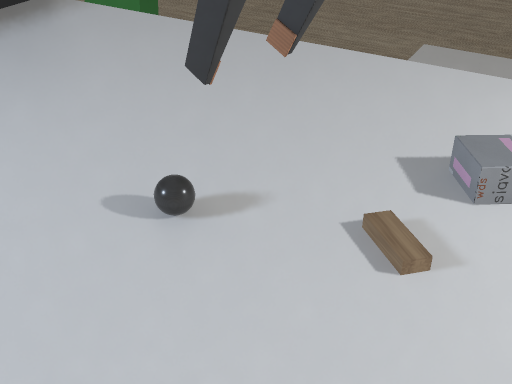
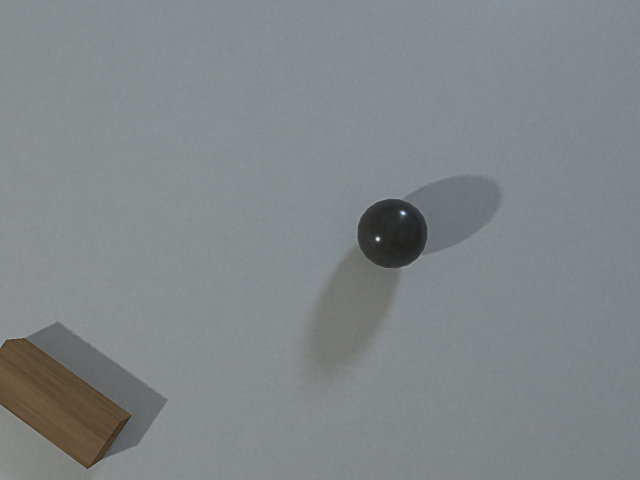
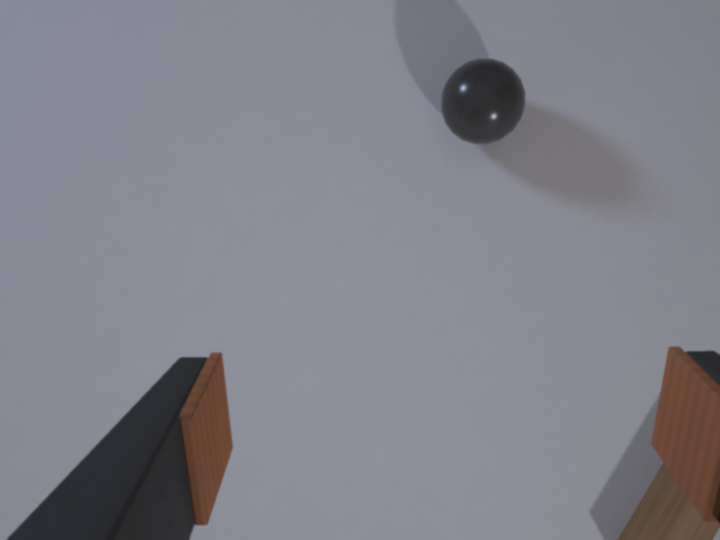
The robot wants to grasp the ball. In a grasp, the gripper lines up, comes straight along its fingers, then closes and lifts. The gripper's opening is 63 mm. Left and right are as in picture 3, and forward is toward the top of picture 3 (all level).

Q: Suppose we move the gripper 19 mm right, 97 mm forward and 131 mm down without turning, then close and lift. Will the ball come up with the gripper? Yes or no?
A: Yes
